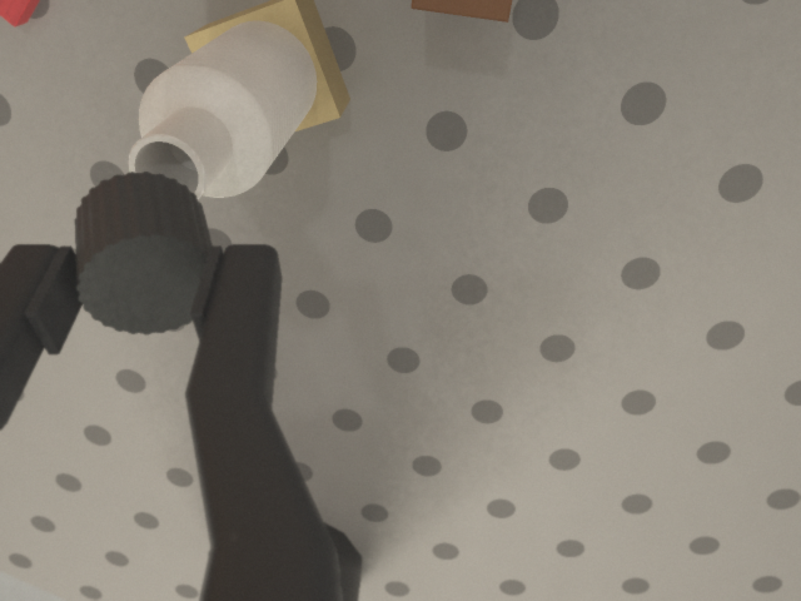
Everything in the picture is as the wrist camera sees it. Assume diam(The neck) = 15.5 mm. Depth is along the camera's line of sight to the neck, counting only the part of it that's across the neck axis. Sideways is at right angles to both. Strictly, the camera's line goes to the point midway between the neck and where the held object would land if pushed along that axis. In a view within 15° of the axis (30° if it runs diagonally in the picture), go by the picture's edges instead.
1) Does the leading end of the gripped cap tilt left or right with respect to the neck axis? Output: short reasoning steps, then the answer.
Leading end at (142, 223)
10 mm back along its center line: (147, 259)
If it were straight, that would be at (116, 250)
The difference has a component of 28.9 px right
At about 6.42 px/mm, that's 28.9 / 6.42 = 4.5 mm
Its back end leans asin(4.5 / 10) = 27° that way, so its leading end points left
=> left

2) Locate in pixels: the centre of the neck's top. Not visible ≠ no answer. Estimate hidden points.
(166, 172)

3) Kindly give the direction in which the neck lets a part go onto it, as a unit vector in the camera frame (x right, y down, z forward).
[0.10, -0.55, 0.83]

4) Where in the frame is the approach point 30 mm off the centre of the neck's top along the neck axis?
(91, 246)

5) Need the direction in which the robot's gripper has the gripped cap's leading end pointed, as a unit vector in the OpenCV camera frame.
[-0.34, -0.68, 0.65]

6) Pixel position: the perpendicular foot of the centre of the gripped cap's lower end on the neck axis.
(126, 211)

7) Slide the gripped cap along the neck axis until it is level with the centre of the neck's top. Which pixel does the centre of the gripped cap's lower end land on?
(180, 183)
